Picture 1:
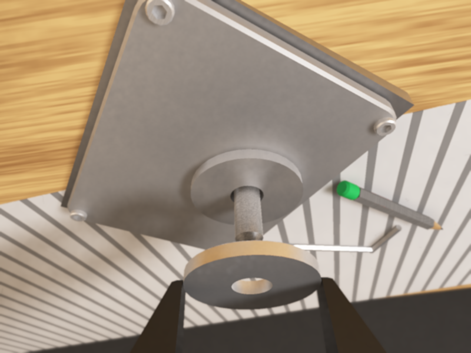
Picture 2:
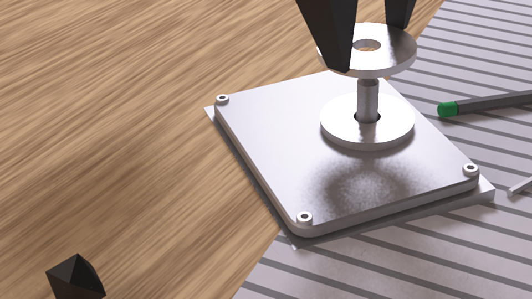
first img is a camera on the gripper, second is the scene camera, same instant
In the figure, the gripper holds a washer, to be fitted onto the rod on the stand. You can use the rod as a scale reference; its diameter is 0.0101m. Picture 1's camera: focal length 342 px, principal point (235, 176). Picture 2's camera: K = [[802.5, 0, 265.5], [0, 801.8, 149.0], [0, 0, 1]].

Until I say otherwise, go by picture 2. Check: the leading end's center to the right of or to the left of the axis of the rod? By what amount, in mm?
1.1 mm left
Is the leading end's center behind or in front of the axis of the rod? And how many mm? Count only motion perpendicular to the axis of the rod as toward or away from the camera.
0.7 mm behind
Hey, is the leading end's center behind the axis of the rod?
yes
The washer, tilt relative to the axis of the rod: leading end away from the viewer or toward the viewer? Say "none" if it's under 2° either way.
none
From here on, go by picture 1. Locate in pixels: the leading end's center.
(251, 273)
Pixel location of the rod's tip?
(249, 243)
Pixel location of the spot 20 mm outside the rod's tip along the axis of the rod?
(252, 300)
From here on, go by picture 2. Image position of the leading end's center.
(366, 54)
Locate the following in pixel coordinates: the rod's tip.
(368, 77)
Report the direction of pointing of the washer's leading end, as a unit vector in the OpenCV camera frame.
[0.05, 0.82, 0.57]
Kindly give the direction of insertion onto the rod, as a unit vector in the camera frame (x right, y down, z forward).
[0.05, 0.82, 0.57]
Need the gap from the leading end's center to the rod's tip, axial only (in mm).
11.4
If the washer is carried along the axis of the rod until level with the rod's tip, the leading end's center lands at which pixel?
(365, 76)
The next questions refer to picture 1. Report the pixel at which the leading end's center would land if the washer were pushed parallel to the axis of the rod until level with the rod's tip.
(249, 241)
